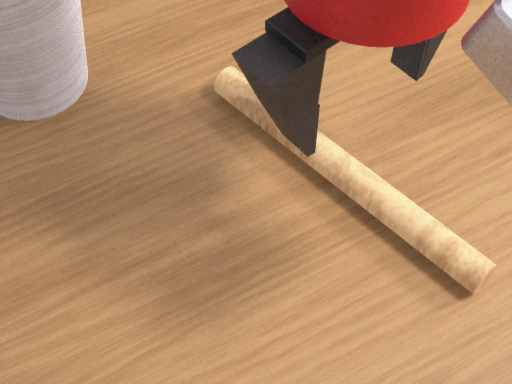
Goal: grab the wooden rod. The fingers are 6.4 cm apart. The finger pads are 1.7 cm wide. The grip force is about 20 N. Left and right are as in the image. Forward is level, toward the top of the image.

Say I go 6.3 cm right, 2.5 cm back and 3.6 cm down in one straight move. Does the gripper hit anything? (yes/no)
no
